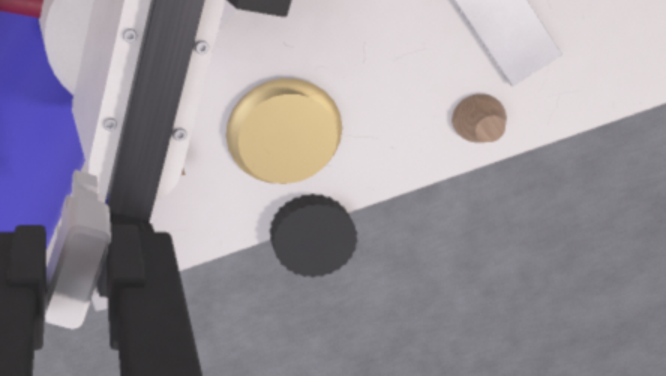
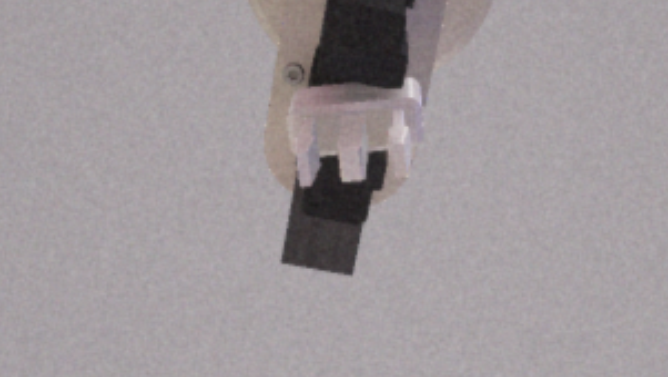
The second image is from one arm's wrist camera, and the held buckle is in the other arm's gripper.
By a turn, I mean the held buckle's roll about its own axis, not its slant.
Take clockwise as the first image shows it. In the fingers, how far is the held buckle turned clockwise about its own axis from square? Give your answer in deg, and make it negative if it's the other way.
+17
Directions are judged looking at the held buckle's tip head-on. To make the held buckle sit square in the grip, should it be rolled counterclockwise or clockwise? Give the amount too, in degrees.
17° clockwise
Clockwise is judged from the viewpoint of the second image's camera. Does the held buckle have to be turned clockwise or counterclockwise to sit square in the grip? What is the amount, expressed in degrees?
17° clockwise
